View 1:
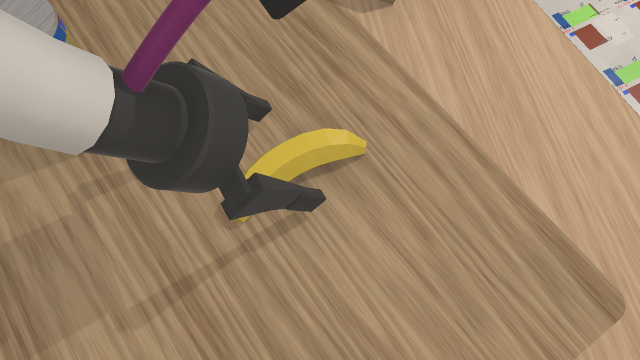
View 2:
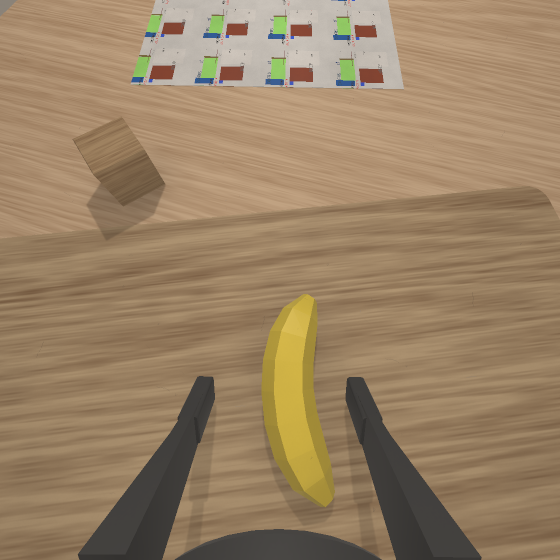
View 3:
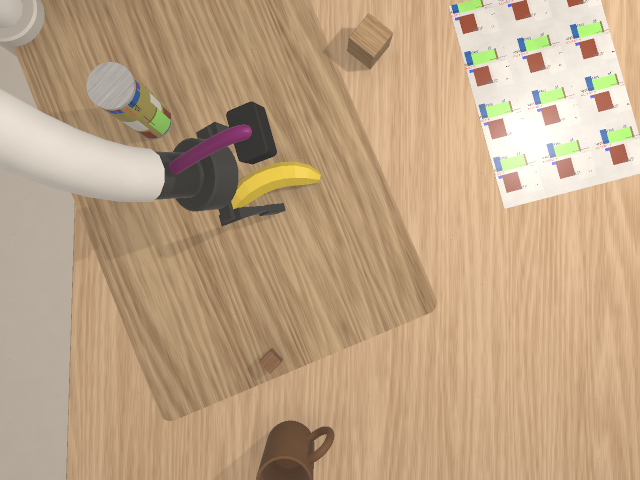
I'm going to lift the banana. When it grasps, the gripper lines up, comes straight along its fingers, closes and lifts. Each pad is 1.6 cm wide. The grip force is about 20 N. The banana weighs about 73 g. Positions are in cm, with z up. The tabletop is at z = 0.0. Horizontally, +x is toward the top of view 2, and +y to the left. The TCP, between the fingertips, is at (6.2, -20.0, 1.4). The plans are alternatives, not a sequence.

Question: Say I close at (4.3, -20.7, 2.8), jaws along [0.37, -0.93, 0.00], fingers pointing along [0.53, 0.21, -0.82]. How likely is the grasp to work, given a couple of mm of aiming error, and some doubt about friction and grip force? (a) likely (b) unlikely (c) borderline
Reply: c

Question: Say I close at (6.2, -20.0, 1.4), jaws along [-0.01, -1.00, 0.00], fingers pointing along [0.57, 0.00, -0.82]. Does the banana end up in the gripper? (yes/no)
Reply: yes

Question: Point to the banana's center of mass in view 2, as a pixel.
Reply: (294, 389)

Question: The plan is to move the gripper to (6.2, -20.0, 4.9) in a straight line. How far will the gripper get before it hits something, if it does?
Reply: All the way

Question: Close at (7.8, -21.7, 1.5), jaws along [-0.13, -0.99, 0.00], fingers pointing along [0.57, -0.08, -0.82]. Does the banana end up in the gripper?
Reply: Yes.

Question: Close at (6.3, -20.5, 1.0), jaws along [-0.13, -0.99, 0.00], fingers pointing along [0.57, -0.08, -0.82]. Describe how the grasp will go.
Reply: It's held firmly, and lifts cleanly.

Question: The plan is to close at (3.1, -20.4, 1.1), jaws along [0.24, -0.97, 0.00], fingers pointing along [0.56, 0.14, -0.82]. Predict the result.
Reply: It's held firmly, and lifts cleanly.
